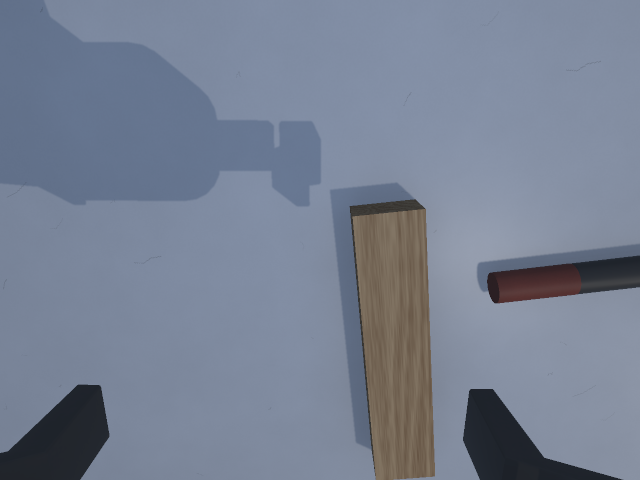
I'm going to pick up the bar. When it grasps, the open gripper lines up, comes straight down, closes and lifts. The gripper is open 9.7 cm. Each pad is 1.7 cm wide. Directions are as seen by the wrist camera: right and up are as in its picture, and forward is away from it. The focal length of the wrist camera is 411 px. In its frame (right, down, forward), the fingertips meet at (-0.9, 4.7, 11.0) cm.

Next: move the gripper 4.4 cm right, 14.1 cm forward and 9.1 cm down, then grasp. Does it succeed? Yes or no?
No

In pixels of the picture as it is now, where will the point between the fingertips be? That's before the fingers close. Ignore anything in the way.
(376, 465)

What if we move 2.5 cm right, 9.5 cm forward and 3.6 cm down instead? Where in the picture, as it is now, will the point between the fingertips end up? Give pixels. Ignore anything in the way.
(350, 404)
